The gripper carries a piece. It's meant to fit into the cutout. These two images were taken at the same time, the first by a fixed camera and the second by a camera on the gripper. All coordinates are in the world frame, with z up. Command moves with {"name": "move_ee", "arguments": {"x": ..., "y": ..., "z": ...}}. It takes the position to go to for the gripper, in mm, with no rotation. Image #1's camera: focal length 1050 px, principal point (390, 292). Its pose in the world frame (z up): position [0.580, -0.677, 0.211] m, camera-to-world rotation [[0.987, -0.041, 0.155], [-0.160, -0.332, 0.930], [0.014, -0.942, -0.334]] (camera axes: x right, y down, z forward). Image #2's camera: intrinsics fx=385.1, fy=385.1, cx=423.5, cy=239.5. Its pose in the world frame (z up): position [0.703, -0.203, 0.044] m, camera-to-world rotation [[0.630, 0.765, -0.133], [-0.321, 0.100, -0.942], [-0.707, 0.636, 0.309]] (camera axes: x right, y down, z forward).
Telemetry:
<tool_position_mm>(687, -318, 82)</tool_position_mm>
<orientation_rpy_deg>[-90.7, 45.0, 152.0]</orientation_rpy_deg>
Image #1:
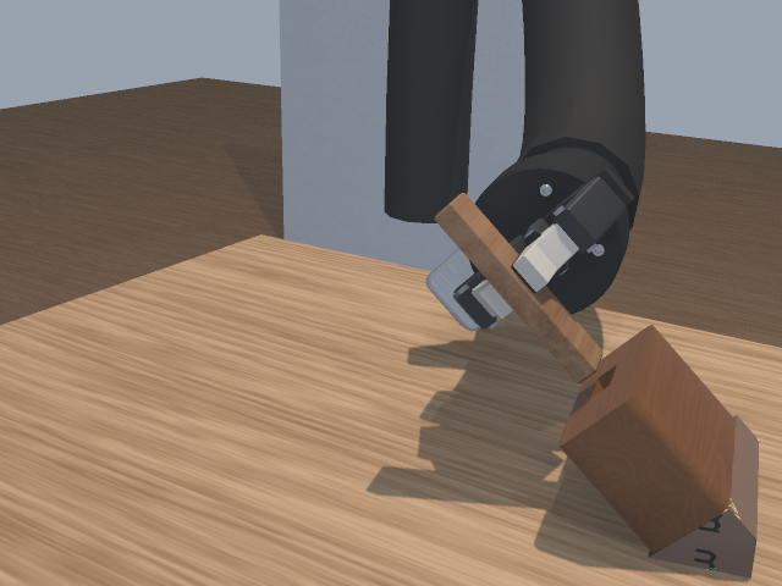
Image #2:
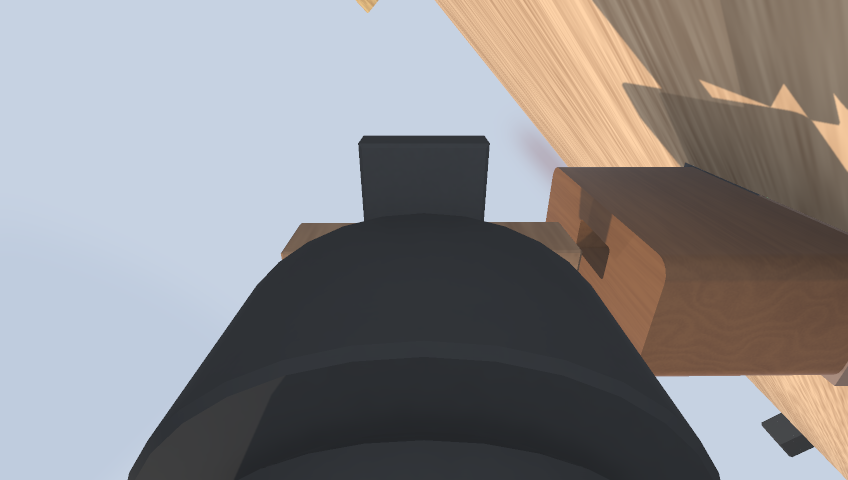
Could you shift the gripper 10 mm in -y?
{"name": "move_ee", "arguments": {"x": 687, "y": -328, "z": 82}}
